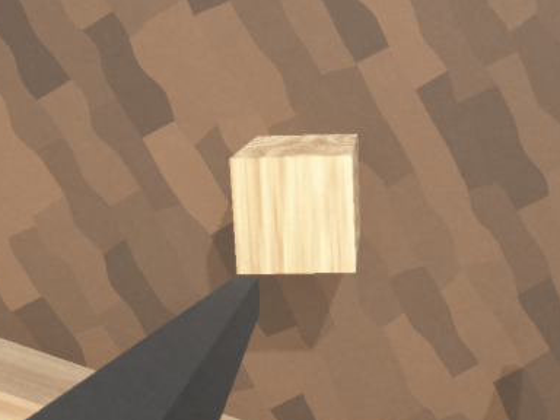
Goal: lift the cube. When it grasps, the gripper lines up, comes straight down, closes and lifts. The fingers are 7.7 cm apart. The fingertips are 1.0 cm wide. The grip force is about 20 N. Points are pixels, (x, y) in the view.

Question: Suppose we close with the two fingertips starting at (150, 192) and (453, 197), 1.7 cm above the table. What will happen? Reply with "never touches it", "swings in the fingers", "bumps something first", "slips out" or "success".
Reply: success
